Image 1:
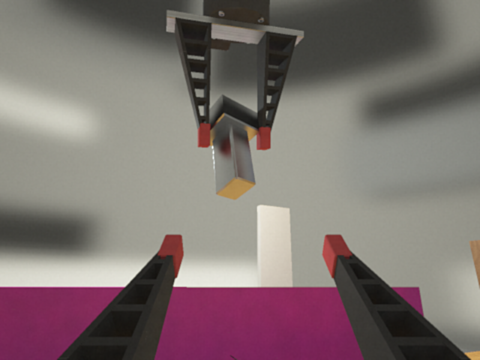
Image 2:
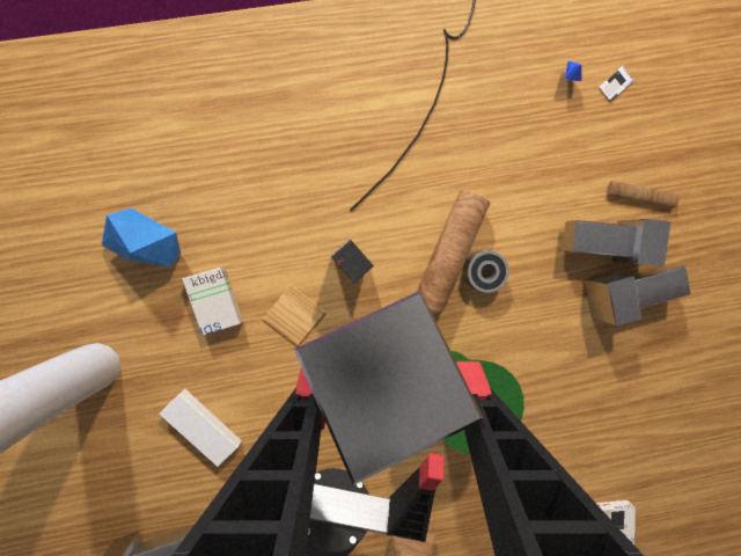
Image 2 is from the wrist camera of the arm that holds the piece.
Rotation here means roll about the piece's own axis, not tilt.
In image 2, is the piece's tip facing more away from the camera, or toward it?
away
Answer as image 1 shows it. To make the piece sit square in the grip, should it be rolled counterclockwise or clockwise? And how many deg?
counterclockwise, 25 deg
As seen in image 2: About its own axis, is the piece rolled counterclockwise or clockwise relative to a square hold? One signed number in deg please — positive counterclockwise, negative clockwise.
25
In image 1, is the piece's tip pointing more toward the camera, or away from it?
toward
